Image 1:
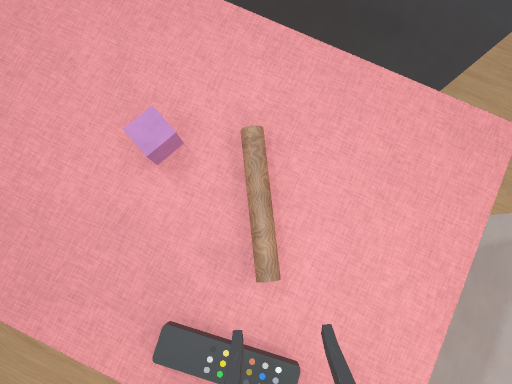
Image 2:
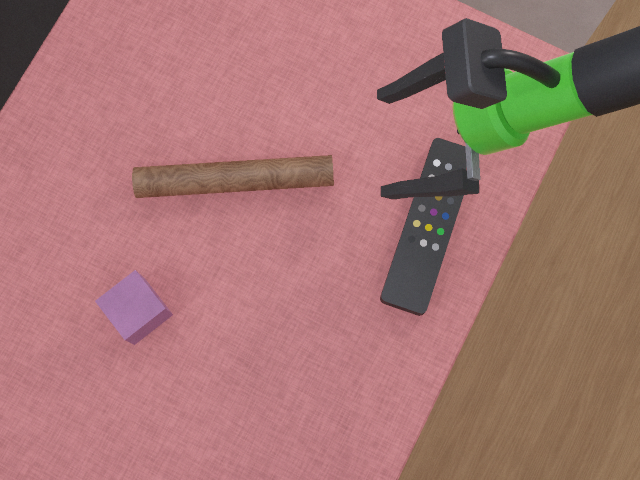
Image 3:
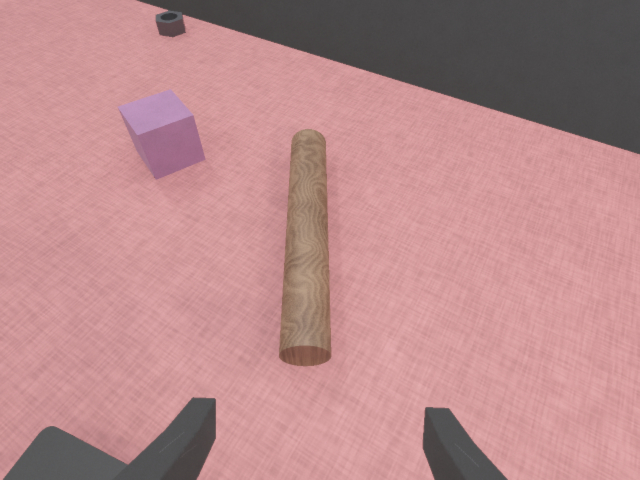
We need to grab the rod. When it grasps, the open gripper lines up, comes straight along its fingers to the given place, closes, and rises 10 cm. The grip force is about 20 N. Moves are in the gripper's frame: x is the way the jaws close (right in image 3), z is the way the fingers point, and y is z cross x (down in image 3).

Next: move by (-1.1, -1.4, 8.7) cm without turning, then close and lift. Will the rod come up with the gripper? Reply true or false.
true

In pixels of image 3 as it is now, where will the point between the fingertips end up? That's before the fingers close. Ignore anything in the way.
(305, 320)
